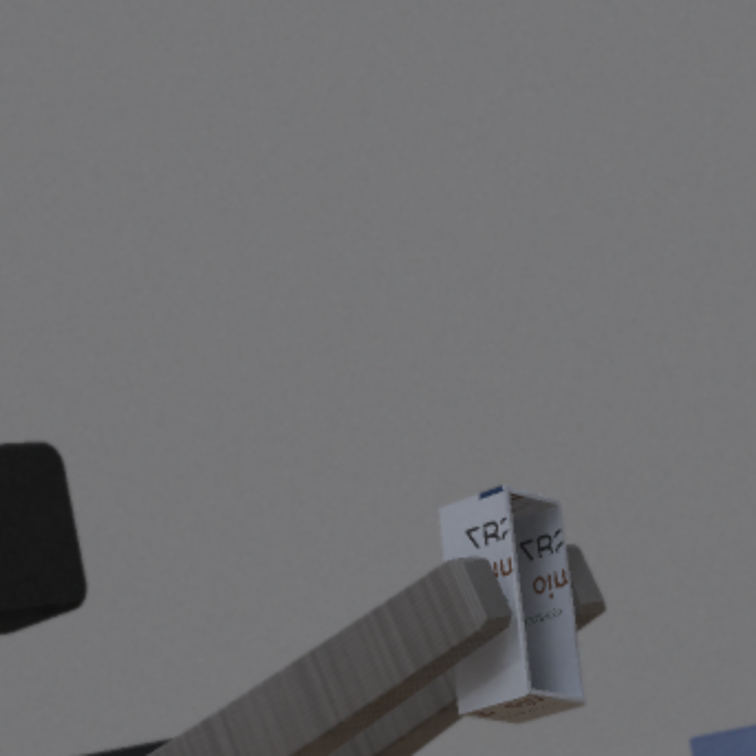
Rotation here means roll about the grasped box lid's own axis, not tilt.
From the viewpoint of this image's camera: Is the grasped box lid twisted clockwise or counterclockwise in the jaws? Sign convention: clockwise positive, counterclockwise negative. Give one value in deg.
13
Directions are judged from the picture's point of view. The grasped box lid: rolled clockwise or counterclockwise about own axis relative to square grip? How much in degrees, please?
Clockwise, 13°
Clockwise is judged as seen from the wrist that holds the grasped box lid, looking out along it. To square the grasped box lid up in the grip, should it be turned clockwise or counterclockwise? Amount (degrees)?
Clockwise, 13°
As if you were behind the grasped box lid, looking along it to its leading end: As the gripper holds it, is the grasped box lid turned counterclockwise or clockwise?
Counterclockwise
